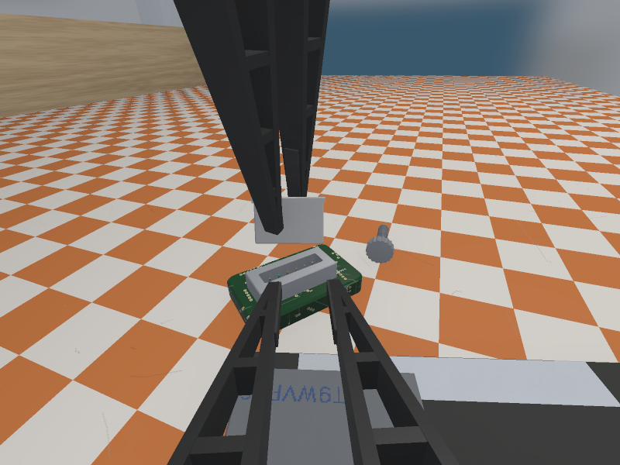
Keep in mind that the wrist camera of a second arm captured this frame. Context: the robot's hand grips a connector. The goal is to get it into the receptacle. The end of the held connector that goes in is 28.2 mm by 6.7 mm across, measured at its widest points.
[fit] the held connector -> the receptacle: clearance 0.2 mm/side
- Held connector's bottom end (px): (289, 242)
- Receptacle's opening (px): (291, 267)
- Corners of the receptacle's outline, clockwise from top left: (258, 274), (315, 253), (323, 260), (264, 283)
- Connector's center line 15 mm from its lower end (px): (289, 206)
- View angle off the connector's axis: 77.5 degrees
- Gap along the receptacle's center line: 11.6 mm
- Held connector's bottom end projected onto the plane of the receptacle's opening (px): (291, 264)
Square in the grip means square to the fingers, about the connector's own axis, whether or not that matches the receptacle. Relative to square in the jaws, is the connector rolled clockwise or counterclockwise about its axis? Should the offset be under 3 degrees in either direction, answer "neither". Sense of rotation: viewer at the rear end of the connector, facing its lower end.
Counterclockwise
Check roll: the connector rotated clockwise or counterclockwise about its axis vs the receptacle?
Clockwise
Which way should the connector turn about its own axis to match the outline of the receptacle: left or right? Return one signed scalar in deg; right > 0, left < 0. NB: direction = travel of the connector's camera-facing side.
32.5
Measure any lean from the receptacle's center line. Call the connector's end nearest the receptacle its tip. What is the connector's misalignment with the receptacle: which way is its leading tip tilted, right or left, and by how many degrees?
Left, 2.7 degrees
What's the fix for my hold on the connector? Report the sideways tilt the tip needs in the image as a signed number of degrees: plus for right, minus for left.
2.7°
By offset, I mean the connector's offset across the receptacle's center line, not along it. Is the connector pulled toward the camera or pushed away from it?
pushed
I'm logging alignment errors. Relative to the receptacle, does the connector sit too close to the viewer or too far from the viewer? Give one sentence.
It sits too far from the viewer.
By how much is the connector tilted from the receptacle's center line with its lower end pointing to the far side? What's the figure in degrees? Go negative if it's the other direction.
-20.2
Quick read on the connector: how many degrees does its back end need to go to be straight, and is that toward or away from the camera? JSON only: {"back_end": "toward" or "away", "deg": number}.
{"back_end": "toward", "deg": 20.2}
